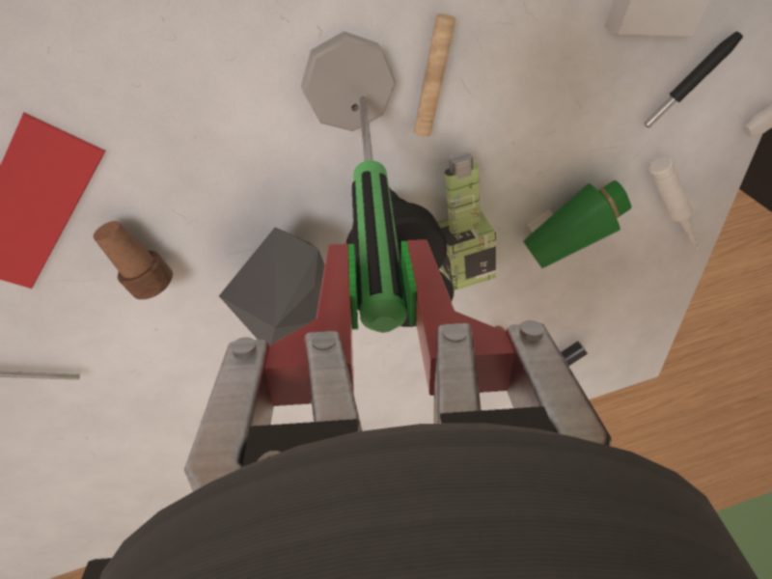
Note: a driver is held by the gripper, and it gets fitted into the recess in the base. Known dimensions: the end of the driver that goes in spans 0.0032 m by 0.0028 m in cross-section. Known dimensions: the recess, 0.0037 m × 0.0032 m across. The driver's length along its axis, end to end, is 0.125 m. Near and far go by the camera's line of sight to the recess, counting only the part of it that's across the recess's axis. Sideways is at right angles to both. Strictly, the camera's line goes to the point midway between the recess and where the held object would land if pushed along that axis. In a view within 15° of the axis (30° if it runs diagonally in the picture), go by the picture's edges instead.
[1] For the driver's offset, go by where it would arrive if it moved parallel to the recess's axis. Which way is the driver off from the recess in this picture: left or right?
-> right

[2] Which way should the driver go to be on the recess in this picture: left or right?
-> left

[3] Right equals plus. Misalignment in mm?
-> 4.5 mm

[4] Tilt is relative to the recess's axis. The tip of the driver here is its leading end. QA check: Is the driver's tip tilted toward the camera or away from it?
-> The tip is tilted 5° away from the camera.

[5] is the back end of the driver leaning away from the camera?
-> no

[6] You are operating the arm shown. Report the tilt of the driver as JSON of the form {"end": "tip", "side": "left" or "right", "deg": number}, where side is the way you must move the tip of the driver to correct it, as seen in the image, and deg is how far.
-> {"end": "tip", "side": "left", "deg": 10}

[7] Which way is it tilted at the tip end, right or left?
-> right

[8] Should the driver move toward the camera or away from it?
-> away

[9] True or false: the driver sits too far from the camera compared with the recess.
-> False
